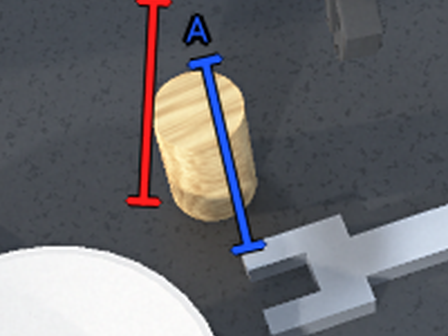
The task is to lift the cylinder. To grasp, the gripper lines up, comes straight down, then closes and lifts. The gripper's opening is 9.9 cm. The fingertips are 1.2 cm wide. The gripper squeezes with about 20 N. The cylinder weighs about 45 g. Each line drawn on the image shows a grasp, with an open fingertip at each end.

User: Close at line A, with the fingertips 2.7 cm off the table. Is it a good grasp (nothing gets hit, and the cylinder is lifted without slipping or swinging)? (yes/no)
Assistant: yes
